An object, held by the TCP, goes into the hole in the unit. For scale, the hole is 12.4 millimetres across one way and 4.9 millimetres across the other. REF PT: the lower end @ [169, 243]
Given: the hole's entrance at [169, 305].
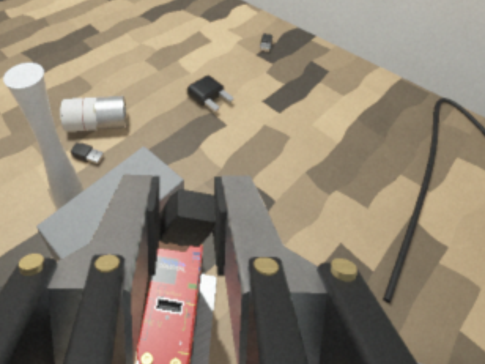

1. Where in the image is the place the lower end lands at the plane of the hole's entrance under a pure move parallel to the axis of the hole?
[173, 313]
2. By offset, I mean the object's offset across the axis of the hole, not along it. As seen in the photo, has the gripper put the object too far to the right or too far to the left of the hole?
It has put it too far to the right.
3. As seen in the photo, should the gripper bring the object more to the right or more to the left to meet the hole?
It should bring it more to the left.
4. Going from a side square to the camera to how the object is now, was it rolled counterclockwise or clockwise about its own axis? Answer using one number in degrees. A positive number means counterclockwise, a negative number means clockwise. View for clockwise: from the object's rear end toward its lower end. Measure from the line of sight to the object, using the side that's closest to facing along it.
31.7
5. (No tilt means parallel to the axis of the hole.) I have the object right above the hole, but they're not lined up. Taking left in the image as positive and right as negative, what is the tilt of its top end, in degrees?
-17.0°
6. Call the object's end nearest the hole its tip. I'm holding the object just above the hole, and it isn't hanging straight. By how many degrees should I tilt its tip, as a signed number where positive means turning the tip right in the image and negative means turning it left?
17.0°
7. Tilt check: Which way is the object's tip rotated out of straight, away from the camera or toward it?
The tip is rotated 4.6° away from the camera.
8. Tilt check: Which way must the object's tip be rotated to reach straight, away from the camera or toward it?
The tip must be rotated 4.6° toward the camera.
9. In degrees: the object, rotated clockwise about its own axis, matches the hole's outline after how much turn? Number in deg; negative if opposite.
8.1
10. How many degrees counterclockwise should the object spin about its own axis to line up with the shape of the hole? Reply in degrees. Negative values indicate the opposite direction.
-8.1
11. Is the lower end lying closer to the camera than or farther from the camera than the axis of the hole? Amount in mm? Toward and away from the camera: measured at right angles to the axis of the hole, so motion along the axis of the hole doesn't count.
closer, 3 mm
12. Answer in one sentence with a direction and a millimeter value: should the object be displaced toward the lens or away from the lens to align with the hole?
It should be displaced 3 mm away from the lens.
